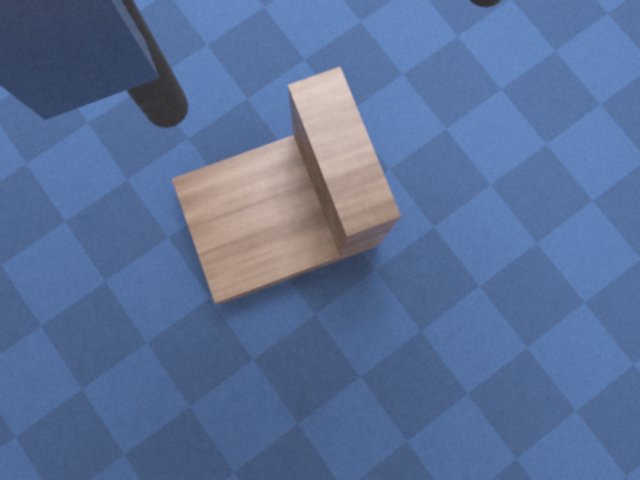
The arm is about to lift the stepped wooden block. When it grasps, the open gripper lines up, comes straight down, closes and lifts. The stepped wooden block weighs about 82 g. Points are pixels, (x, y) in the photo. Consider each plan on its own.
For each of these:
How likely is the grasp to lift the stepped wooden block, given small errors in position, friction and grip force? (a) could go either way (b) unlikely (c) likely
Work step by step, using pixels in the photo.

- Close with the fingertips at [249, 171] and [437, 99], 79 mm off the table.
Way in: clear.
Between the pads: nothing. They close 10 mm short of it.
Answer: b

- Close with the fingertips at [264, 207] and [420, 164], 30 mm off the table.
Way in: clear.
The fingers overlap it by 39 mm from their tips.
Width at the pads: 19 mm
Once gripped, the pads press on it about 5° from head-on.
Weight: about 82 g
Center of mass: [305, 194], 16 mm horizontally from the middle of where it's gripped
The pads can hold that.
Answer: c

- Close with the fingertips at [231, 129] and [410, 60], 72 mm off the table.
Way in: clear.
Between the pads: nothing. They close 3 mm short of it.
Answer: b
